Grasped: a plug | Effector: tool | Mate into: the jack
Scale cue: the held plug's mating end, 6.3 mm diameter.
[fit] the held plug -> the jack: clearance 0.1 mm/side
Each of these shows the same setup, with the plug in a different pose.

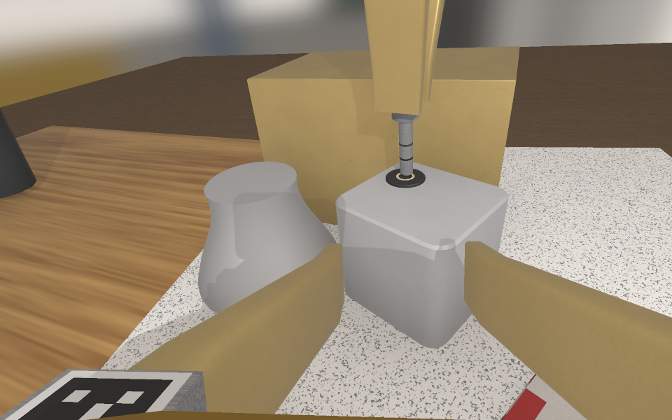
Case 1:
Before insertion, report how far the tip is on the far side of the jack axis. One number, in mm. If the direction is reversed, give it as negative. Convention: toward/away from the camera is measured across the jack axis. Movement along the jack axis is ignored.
+2.2

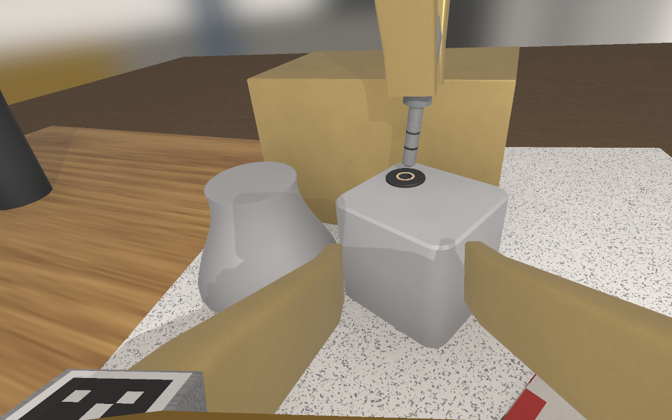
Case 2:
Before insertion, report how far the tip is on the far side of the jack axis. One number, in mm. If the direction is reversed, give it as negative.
-0.3

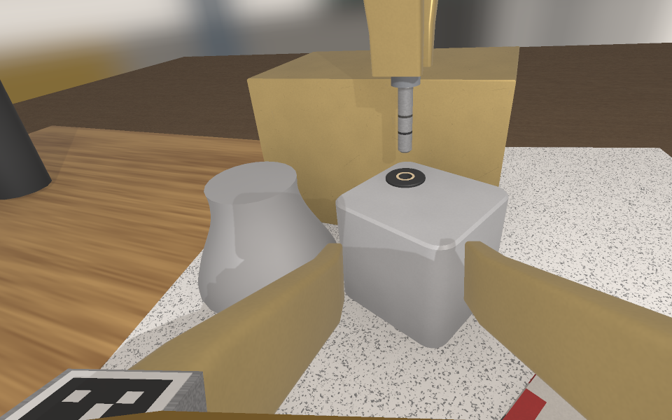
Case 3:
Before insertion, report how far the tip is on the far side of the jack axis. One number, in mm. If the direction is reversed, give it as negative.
-3.1

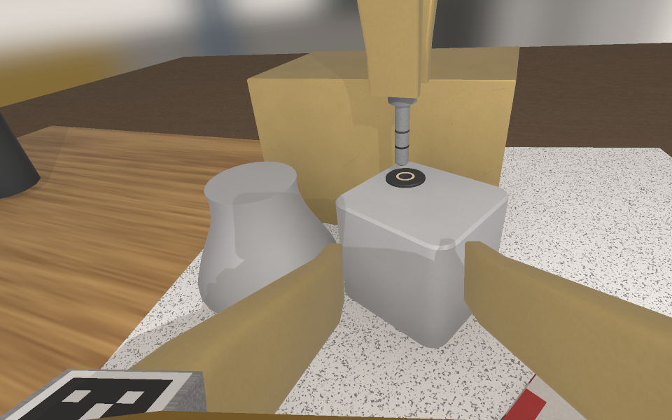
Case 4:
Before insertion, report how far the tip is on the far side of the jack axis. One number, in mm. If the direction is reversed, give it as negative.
-3.9

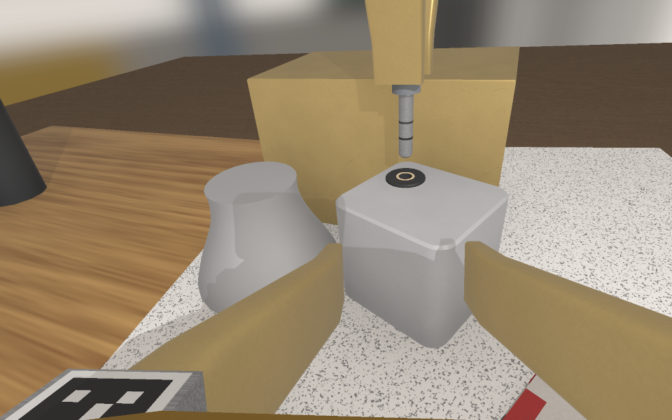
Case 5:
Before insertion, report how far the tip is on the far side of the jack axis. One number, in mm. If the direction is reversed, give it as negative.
0.0

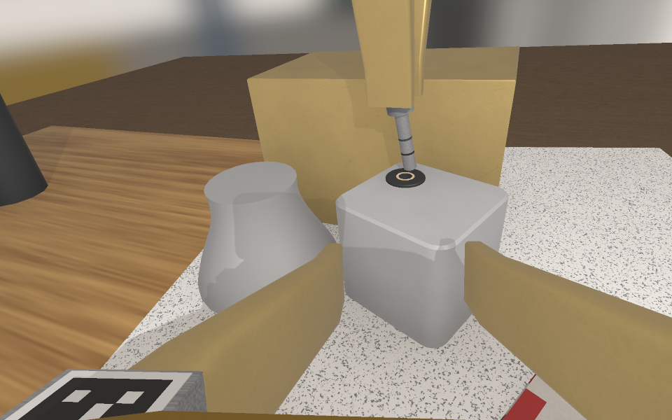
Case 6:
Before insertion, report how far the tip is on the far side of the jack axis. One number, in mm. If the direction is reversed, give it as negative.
+4.6
